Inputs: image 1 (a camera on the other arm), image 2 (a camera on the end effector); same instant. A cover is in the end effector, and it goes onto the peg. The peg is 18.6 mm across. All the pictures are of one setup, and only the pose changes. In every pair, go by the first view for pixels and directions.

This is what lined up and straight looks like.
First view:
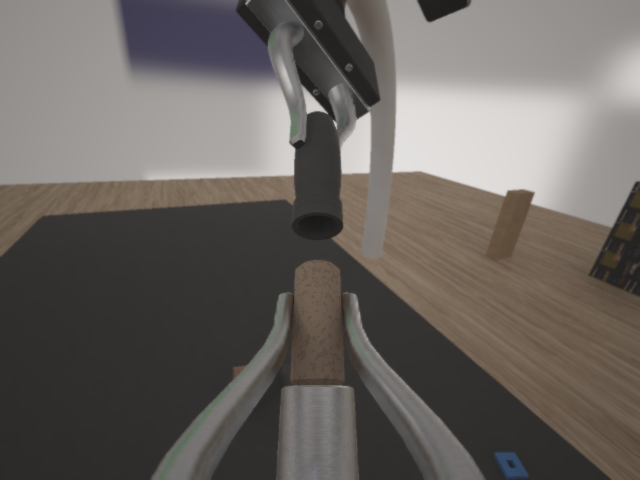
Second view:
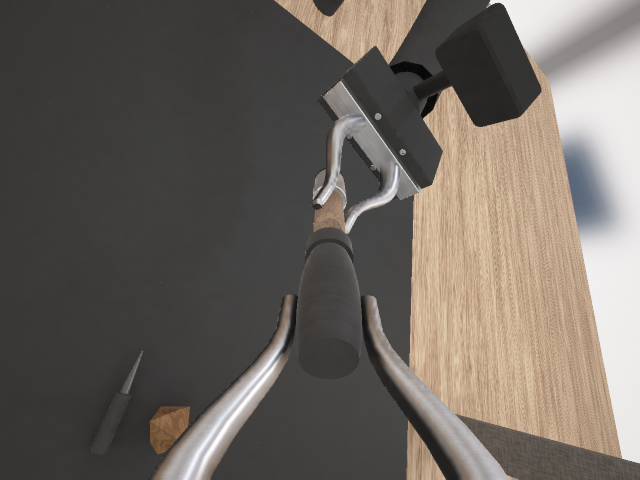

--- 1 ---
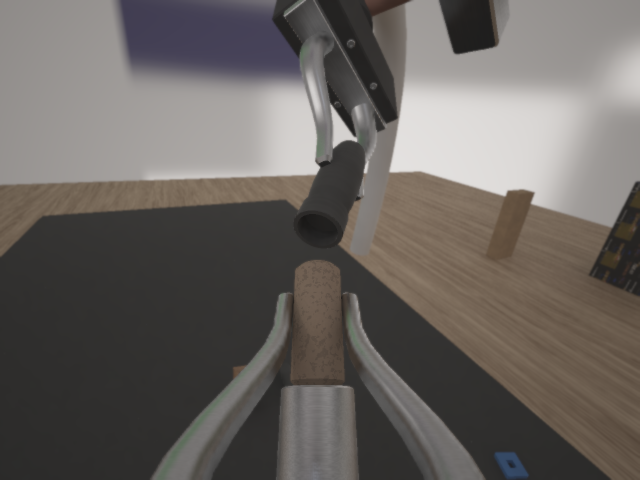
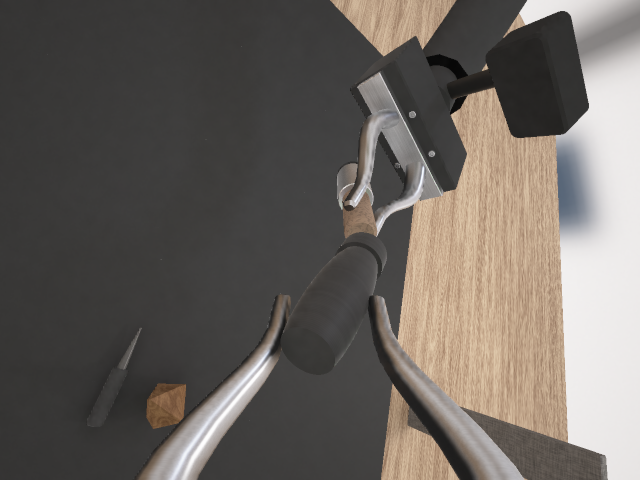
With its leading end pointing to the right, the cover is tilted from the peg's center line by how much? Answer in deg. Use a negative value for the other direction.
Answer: -16
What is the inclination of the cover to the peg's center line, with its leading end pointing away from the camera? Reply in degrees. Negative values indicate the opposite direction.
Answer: -14
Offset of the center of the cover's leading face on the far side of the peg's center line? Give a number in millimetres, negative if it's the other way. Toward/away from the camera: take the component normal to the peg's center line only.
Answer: -0.1
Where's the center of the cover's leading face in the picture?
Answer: [317, 230]
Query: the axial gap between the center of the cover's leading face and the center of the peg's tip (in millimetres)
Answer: 18.4

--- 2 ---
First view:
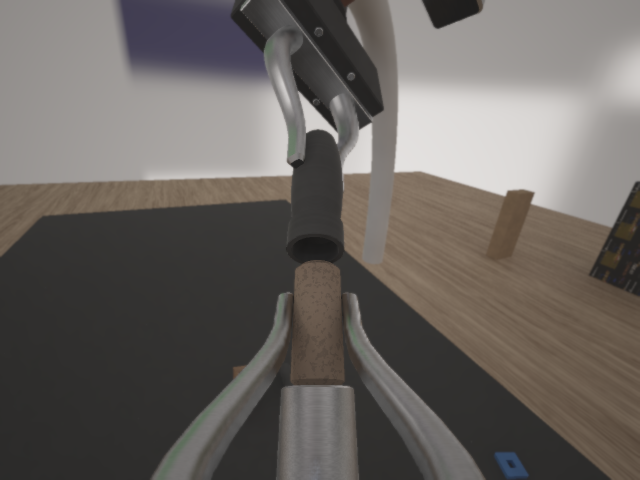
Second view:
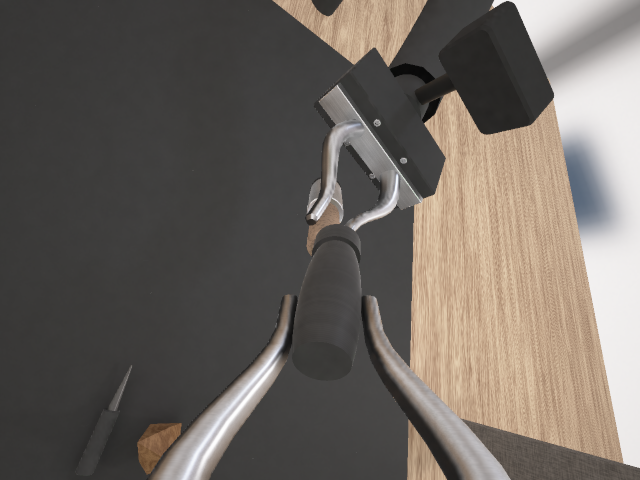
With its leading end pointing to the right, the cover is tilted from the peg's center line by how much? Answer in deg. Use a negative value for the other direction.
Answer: -1
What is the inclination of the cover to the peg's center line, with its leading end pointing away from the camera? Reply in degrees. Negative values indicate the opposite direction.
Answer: -6
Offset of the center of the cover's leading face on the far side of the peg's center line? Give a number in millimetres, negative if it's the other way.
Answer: -8.4
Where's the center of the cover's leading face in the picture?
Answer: [315, 251]
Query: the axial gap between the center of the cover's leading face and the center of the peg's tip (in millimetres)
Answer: 3.4

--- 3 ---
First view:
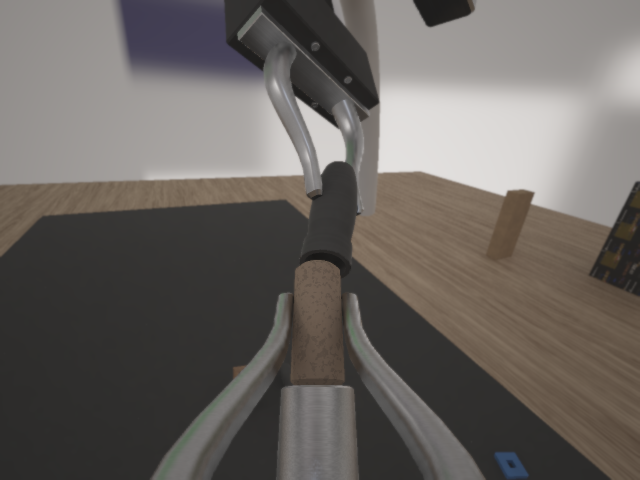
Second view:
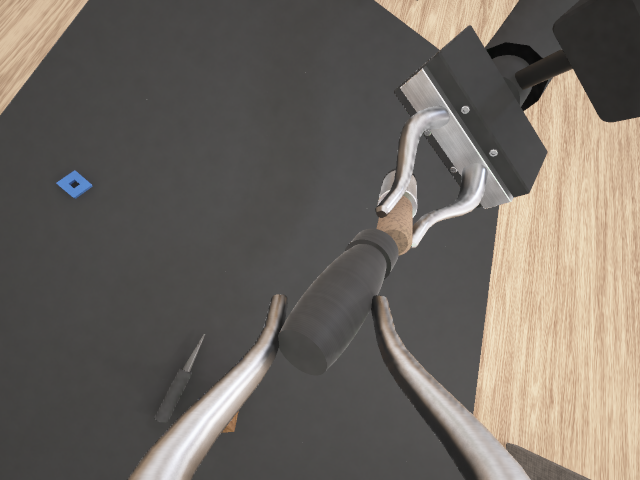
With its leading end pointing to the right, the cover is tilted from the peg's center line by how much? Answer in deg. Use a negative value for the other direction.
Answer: -8
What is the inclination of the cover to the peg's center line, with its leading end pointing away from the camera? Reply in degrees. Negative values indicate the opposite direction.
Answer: -11
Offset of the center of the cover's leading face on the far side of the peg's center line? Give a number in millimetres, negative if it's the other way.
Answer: 7.7
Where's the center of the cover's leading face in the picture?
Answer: [324, 266]
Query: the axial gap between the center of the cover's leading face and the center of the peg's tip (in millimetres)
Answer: 4.4

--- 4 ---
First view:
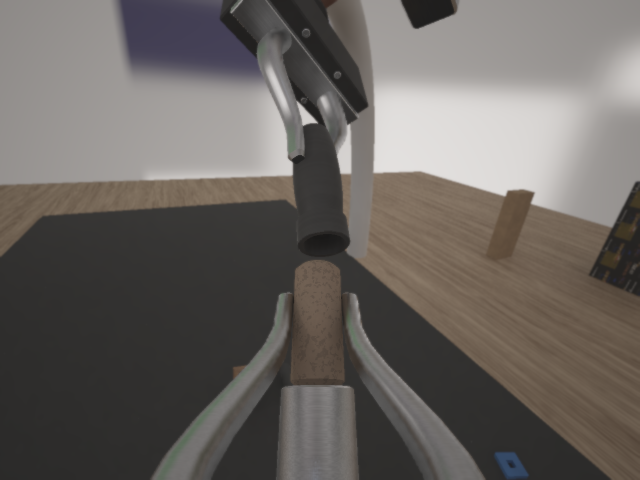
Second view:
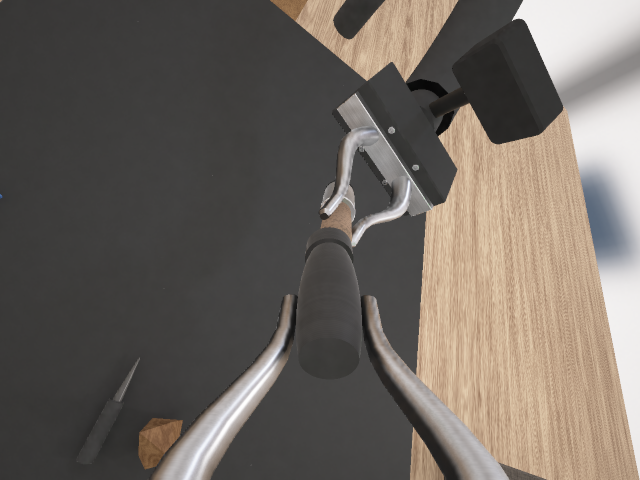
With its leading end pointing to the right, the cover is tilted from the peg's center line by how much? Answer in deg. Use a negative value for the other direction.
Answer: 5
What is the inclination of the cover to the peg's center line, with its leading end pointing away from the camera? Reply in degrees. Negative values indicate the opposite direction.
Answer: 0
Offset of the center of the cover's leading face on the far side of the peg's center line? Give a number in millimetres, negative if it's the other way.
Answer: 1.2
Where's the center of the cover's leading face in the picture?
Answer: [324, 245]
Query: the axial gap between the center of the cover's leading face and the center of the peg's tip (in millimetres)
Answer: 11.5

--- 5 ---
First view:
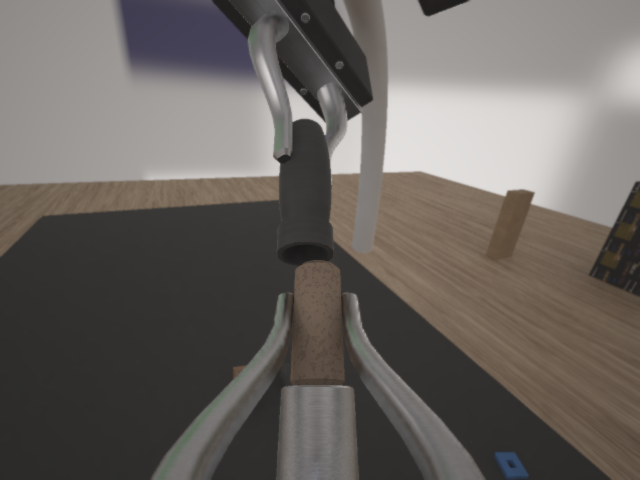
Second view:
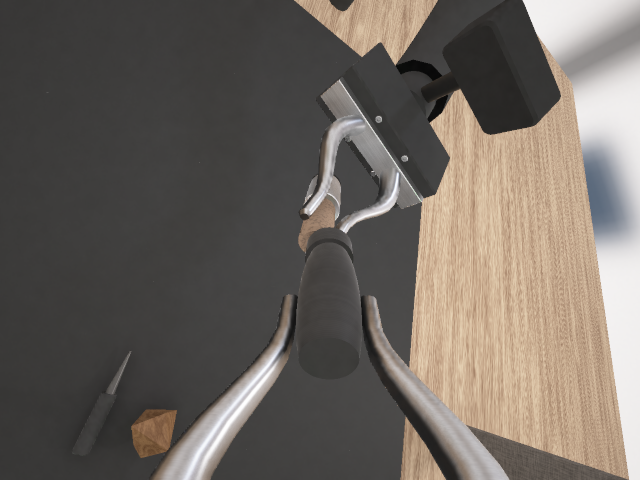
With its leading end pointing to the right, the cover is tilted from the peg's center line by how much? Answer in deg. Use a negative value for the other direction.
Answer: 1
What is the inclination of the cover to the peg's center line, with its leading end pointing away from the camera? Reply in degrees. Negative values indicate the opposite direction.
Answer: 2
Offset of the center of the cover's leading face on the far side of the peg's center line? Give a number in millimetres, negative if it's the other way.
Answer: -5.6
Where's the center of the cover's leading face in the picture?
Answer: [305, 255]
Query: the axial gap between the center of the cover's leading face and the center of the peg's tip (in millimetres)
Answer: 3.0
